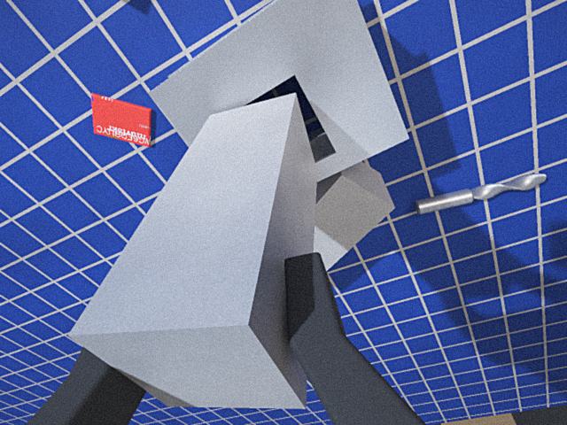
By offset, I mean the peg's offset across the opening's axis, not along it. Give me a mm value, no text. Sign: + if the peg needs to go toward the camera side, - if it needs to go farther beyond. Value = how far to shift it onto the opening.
2.3
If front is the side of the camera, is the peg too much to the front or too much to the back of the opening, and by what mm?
Too much to the back, 2.3 mm.
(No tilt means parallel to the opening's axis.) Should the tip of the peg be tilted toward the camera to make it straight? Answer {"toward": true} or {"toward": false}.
{"toward": false}
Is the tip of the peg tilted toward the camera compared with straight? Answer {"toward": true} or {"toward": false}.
{"toward": true}
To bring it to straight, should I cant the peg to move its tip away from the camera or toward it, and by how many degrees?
Tip away from the camera, 5°
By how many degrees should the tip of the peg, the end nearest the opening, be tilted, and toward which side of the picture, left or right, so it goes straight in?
4° to the left
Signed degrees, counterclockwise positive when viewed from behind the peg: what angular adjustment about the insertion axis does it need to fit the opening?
+14
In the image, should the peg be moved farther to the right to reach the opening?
Yes
